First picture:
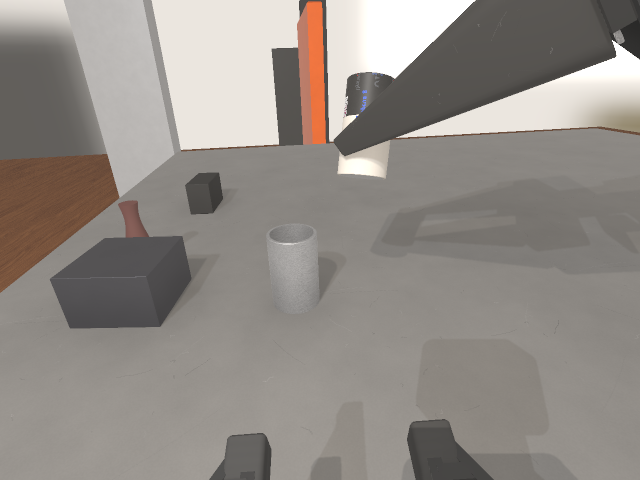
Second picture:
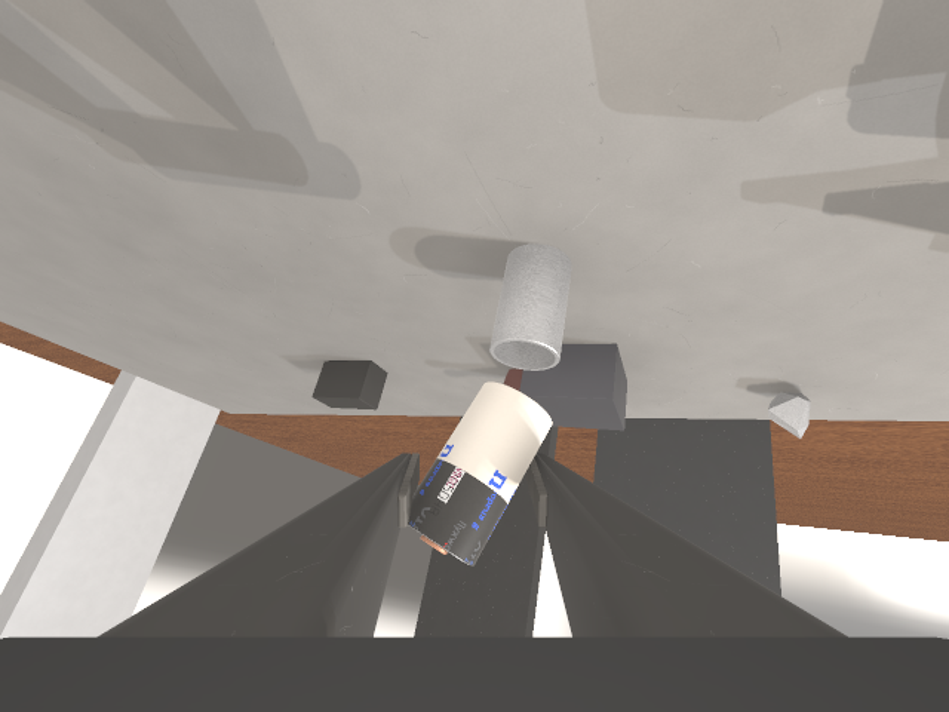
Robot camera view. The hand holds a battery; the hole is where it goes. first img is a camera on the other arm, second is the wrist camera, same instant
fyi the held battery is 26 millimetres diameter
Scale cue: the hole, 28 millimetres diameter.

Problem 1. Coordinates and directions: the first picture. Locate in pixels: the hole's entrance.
(291, 232)
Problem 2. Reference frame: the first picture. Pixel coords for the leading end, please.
(361, 177)
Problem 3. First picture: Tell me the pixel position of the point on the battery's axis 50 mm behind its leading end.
(371, 80)
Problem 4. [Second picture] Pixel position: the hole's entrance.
(524, 355)
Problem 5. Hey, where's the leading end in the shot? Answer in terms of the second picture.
(517, 404)
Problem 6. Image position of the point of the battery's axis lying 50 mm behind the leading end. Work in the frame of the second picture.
(435, 542)
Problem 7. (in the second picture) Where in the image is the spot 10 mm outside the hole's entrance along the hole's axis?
(520, 376)
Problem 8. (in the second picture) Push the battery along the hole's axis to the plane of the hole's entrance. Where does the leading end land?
(533, 304)
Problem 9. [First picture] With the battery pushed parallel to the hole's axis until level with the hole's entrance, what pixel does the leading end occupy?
(360, 242)
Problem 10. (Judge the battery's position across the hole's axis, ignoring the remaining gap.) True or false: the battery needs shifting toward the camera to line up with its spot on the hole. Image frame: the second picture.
False
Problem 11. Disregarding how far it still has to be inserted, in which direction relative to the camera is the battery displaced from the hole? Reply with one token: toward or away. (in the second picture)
toward
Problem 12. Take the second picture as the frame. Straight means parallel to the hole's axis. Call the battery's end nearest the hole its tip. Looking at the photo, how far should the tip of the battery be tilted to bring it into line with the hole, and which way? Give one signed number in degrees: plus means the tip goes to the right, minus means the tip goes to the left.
-20°
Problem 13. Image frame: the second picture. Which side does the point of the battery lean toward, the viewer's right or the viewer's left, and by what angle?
The viewer's right, 20°
